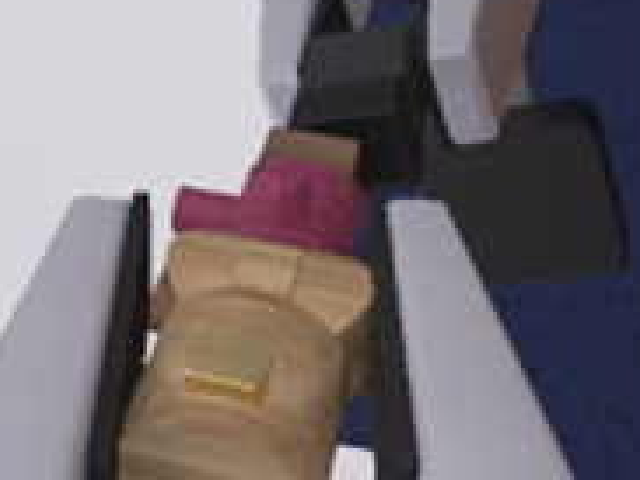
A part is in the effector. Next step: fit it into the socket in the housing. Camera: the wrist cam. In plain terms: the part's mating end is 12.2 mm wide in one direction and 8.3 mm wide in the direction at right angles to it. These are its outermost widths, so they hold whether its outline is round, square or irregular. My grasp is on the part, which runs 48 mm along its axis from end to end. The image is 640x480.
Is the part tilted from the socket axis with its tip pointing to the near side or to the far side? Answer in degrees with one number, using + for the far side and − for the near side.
-1
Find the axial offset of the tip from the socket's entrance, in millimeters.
3.3
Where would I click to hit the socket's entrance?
[352, 156]
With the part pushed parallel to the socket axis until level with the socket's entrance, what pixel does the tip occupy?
[317, 143]
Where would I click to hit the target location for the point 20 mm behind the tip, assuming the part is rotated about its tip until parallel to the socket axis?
[286, 272]
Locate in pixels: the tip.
[313, 158]
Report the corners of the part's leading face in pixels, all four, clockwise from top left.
[273, 126], [357, 141], [354, 191], [271, 176]
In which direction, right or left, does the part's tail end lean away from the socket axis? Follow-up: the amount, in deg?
2° left
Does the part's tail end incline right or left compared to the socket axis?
Left
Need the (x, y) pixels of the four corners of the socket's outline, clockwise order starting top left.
[301, 136], [387, 123], [404, 177], [318, 189]
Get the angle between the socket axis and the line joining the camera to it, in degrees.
38
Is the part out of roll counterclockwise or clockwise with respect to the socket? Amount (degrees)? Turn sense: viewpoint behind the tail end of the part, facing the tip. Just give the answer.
19° clockwise
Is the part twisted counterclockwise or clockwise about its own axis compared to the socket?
Clockwise
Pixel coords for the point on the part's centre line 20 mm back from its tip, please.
[279, 272]
